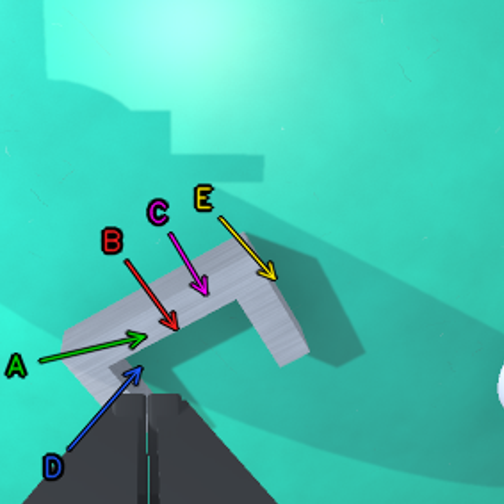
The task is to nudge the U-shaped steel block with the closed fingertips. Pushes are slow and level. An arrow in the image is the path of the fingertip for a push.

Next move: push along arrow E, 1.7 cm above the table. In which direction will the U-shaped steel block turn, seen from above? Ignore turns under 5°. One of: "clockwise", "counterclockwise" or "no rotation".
clockwise
